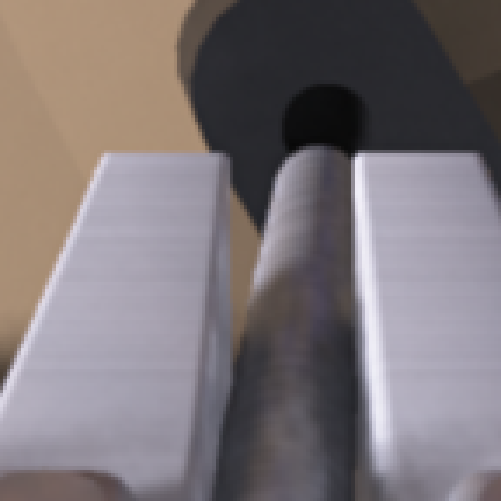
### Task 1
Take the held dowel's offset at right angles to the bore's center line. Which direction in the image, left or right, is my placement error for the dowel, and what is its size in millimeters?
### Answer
Left, 3.0 mm

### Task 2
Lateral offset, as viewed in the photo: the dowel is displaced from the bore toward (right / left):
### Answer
Left

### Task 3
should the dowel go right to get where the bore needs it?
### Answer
yes

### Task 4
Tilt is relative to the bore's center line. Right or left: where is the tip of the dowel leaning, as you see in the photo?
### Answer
right

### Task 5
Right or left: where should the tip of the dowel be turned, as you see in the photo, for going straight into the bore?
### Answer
left

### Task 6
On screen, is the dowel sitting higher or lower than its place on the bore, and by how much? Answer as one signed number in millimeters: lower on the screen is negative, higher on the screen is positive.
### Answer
-1.6 mm

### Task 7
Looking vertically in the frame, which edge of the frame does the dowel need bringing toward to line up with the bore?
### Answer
The top edge

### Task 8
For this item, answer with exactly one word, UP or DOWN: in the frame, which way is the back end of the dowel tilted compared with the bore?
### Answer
DOWN

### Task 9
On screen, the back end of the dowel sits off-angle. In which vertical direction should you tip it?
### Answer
Up
